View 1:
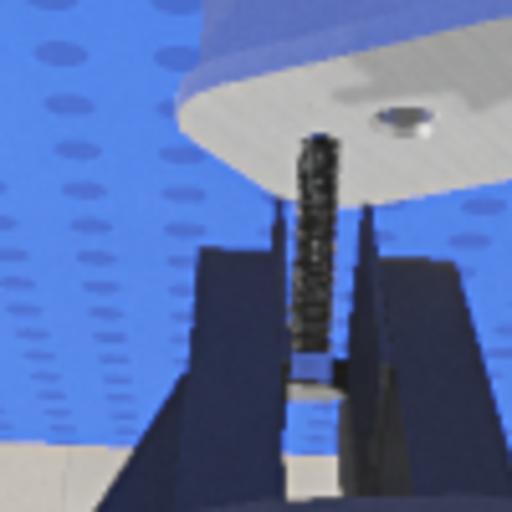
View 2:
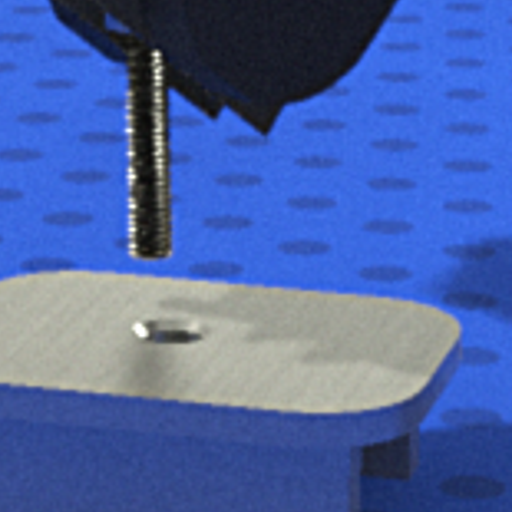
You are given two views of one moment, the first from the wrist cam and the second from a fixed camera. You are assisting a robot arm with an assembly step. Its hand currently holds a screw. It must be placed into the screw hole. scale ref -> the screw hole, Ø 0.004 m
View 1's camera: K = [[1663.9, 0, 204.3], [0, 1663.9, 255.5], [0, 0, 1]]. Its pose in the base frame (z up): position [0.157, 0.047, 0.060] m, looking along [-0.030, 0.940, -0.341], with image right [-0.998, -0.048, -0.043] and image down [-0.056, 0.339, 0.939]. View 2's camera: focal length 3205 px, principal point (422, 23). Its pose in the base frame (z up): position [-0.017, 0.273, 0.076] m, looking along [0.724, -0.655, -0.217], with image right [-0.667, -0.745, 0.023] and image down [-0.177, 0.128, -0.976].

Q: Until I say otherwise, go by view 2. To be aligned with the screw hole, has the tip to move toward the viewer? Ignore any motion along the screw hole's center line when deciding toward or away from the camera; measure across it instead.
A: Yes
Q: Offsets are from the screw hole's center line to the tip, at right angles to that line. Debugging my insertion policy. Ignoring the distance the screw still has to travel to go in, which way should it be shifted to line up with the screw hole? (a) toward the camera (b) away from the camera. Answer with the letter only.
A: a
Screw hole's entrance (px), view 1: (405, 122)
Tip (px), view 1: (320, 140)
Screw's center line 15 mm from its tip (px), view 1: (310, 354)
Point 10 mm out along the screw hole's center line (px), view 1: (405, 257)
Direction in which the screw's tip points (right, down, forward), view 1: [0.07, -0.94, 0.33]
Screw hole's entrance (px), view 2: (172, 331)
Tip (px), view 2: (151, 254)
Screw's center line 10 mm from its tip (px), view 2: (148, 108)
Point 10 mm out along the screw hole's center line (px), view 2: (173, 181)
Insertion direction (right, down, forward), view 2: [-0.02, 0.98, 0.22]
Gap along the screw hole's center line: 0.31 cm
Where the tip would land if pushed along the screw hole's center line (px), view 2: (151, 299)
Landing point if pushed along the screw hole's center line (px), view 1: (321, 99)
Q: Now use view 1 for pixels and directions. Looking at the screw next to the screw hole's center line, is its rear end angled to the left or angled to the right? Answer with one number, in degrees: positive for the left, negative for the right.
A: +1
